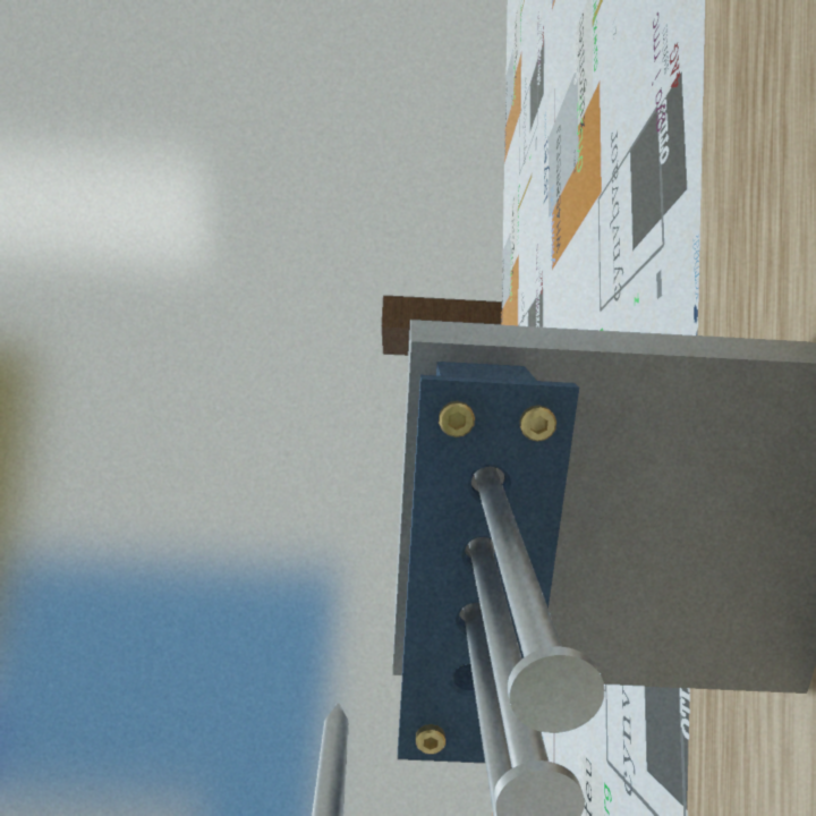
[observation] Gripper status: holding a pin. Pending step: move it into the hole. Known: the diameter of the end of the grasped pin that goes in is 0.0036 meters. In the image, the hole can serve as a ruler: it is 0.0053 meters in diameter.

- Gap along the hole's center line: 7.8 mm
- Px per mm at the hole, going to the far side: 4.9
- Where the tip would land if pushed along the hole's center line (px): [343, 669]
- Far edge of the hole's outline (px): [469, 692]
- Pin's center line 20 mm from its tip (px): [330, 792]
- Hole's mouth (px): [469, 679]
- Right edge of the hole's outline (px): [485, 679]

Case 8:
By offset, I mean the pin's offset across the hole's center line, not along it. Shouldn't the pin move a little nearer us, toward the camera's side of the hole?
No

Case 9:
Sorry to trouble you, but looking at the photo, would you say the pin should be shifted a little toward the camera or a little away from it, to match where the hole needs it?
away

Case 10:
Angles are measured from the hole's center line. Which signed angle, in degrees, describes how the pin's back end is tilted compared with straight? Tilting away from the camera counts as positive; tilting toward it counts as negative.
-15°

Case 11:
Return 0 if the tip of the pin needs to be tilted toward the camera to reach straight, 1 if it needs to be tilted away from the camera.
0
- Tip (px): [338, 704]

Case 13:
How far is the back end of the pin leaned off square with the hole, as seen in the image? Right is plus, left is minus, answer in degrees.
4°

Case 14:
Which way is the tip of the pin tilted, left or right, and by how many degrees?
Left, 4 degrees
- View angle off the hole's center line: 42°
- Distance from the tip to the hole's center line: 21.2 mm
